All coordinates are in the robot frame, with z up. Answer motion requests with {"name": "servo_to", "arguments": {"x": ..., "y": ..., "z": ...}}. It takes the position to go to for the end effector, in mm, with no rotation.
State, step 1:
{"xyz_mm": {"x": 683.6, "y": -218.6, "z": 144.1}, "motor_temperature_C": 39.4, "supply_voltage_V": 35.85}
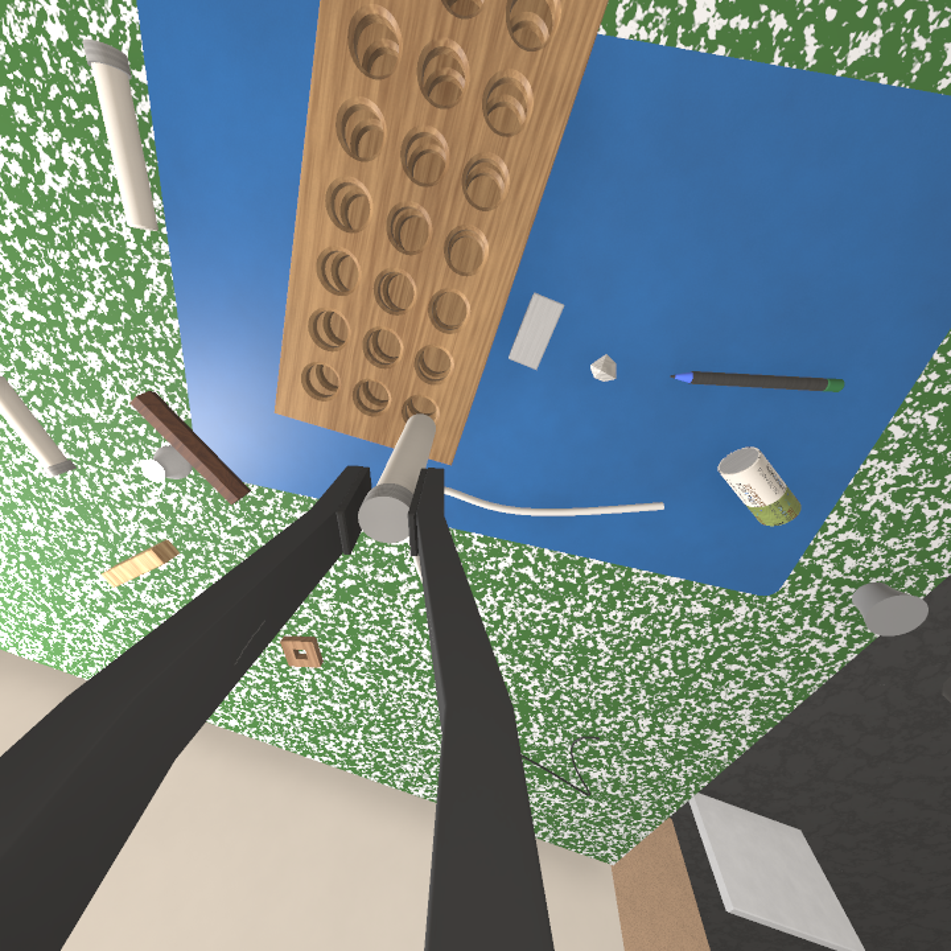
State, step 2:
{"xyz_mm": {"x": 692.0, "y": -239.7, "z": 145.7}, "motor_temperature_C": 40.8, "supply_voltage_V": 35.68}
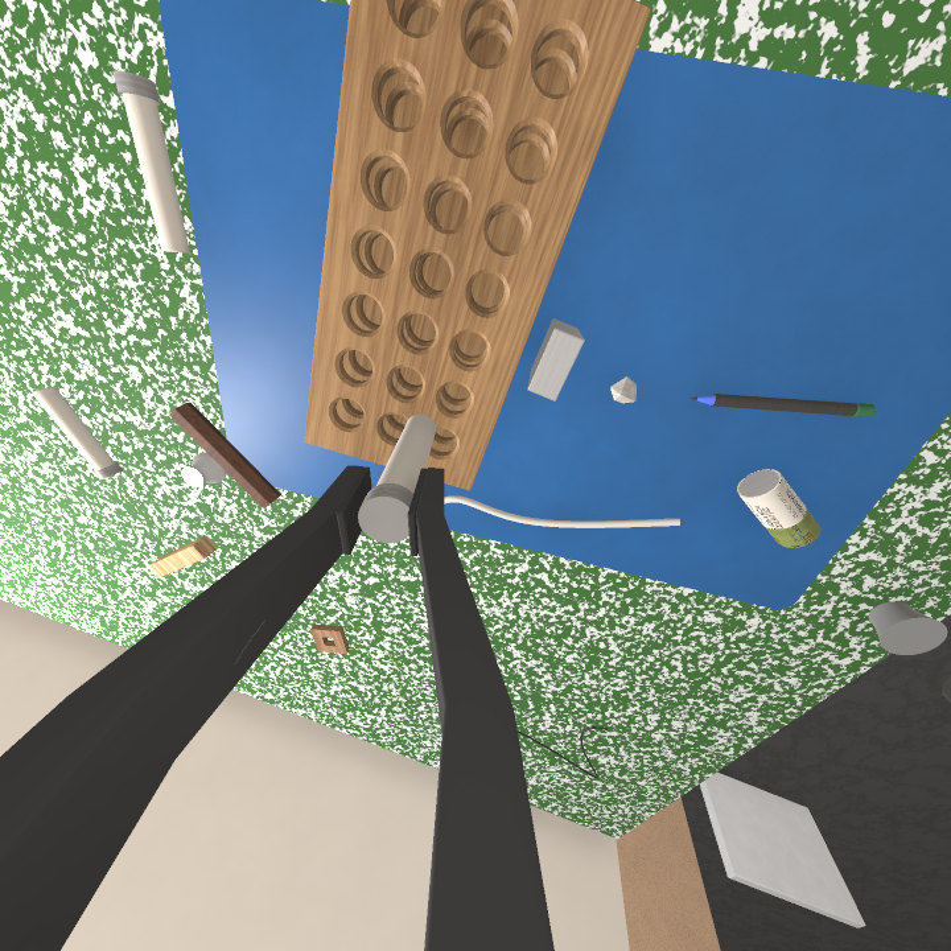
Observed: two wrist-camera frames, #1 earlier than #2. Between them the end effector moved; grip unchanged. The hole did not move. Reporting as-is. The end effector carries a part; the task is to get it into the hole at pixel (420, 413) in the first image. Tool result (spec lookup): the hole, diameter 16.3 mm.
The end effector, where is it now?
{"x": 692.0, "y": -239.7, "z": 145.7}
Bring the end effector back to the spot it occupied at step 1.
{"name": "servo_to", "arguments": {"x": 683.6, "y": -218.6, "z": 144.1}}
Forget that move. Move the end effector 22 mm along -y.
{"name": "servo_to", "arguments": {"x": 692.0, "y": -261.7, "z": 145.7}}
